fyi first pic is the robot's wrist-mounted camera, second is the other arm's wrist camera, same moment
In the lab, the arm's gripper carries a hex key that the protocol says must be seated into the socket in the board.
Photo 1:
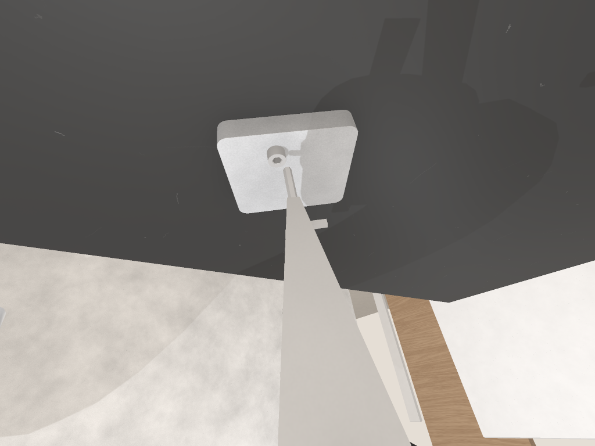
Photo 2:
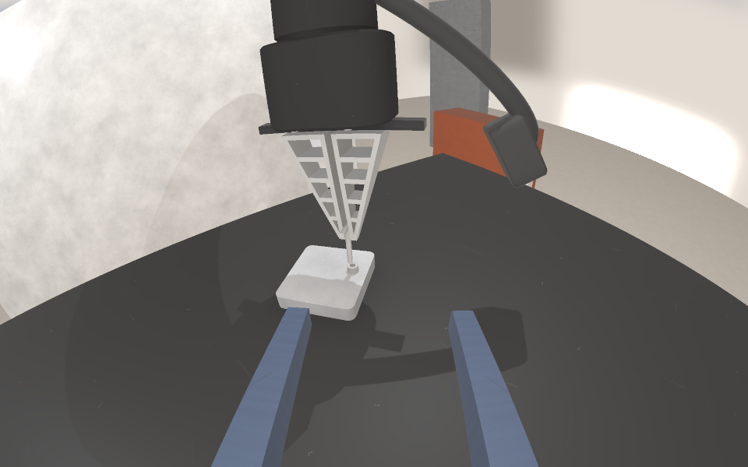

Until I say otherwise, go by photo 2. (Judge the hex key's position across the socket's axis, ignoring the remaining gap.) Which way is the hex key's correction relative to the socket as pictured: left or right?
Right

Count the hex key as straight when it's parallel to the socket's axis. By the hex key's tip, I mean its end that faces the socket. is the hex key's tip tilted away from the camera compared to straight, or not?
yes

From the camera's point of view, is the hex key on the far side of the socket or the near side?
The near side

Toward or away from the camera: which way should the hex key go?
Away from the camera

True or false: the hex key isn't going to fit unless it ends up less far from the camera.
False

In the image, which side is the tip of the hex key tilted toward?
Left
